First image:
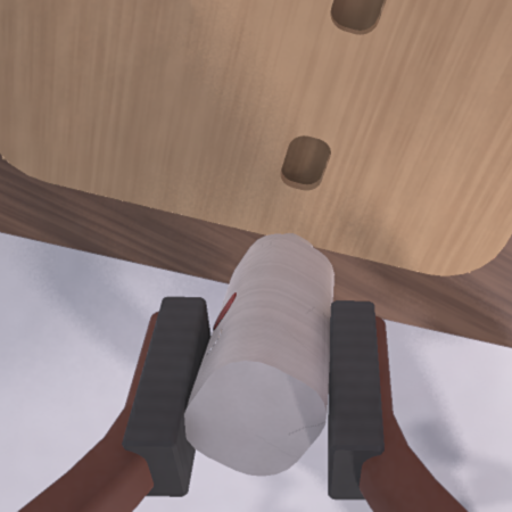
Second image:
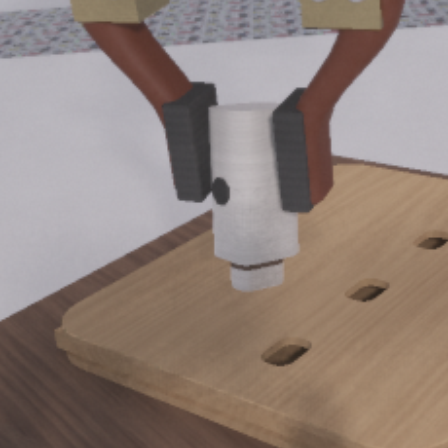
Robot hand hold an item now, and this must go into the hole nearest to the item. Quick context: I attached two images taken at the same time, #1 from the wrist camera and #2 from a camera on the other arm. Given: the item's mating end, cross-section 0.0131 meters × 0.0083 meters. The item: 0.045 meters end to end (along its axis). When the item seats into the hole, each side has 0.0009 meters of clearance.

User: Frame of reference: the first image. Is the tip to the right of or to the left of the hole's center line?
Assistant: left

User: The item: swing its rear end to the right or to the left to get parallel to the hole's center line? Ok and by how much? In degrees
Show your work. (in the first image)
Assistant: Tip at x=286, y=259
30 mm back along its center line: x=267, y=353
If it were straight, that would be at x=273, y=379
The difference has a component of 7.8 px to the left
At about 6.06 px/mm, that's 7.8 / 6.06 = 1.3 mm
Its rear end leans asin(1.3 / 30) = 2° that way, so its tip points to the right
So: 2° right

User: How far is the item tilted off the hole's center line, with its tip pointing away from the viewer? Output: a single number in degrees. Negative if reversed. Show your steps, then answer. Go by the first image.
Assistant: Tip at x=286, y=259
30 mm back along its center line: x=267, y=353
If it were straight, that would be at x=273, y=379
The difference has a component of 22.6 px toward the viewer
At about 3.98 px/mm, that's 22.6 / 3.98 = 5.7 mm
Its rear end leans asin(5.7 / 30) = 11° that way, so its tip points away from the viewer
So: 11

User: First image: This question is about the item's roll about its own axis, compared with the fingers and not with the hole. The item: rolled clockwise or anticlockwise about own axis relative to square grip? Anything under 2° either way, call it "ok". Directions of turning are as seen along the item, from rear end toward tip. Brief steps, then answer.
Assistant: Across its tip, its midline runs from x=270, y=250 to x=302, y=268
Square in the fingers, that would run from x=267, y=258 to x=305, y=260
So it's rolled about 31° clockwise
So: clockwise

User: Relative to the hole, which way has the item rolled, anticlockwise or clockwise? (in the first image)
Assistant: clockwise

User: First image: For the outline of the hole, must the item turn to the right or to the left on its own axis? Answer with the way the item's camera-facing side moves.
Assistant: left

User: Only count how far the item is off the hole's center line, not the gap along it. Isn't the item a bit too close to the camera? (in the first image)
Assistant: No

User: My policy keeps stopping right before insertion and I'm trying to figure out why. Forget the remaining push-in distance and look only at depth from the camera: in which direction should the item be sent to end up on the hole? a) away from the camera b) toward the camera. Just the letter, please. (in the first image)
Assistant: b
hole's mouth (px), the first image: x=305, y=163
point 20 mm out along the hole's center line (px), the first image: x=300, y=215
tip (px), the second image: x=257, y=284
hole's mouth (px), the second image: x=286, y=351
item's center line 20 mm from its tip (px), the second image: x=255, y=206
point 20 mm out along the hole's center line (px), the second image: x=281, y=285
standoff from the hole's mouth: 24.1 mm
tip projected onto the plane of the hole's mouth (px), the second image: x=265, y=365
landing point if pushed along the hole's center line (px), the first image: x=293, y=193

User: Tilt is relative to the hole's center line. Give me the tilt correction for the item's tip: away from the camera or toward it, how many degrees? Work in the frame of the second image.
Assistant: Away from the camera, 11°

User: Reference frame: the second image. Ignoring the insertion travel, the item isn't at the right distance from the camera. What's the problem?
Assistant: It's too close to the camera.
